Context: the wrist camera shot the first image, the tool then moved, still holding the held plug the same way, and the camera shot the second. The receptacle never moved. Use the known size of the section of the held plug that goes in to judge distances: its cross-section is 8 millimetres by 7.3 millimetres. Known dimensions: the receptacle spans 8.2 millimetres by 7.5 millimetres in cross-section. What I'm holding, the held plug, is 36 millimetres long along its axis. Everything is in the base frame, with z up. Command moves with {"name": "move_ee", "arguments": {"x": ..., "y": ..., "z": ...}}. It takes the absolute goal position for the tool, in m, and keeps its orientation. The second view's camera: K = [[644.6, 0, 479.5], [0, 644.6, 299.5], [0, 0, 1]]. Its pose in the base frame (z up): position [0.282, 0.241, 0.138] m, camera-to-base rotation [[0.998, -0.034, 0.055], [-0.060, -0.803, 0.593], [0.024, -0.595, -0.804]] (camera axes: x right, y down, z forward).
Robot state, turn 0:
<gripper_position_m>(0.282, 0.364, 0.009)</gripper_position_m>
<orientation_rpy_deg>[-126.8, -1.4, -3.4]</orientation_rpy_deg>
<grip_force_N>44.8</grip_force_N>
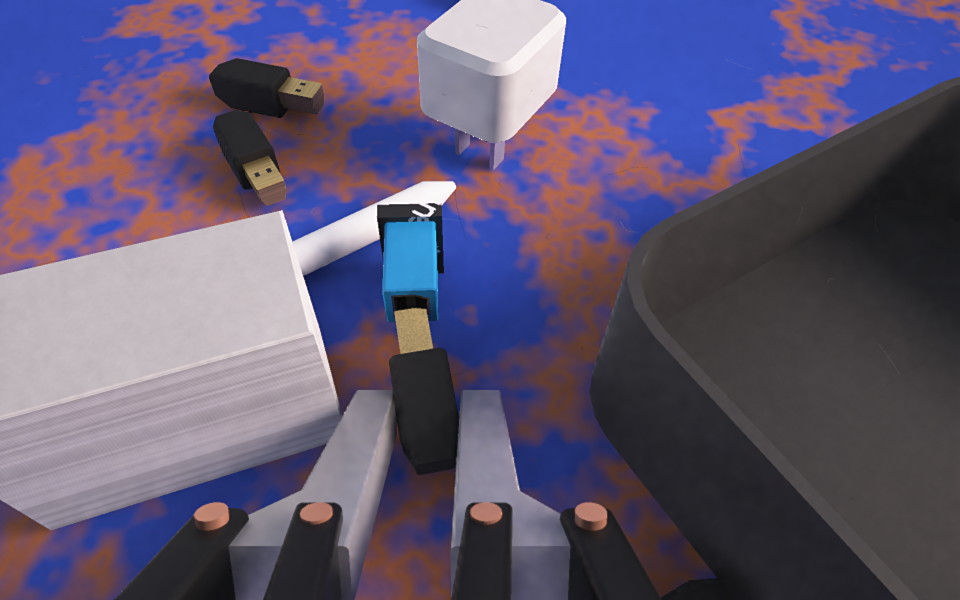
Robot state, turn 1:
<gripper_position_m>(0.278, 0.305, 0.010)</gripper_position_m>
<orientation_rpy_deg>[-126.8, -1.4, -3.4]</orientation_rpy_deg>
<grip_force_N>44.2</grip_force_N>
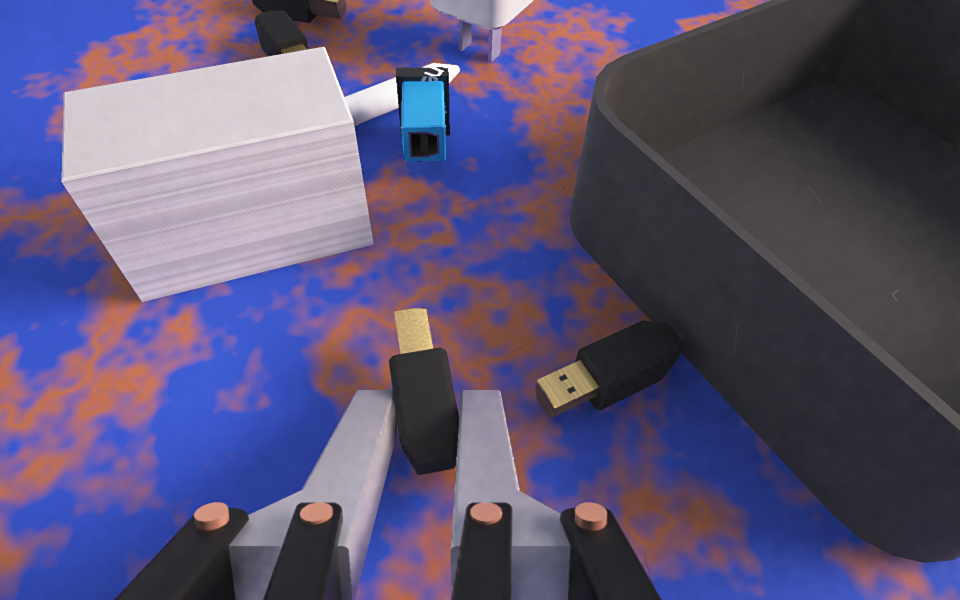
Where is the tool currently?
(0.278, 0.305, 0.010)
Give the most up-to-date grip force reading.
44.2 N
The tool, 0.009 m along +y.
{"name": "move_ee", "arguments": {"x": 0.278, "y": 0.314, "z": 0.010}}
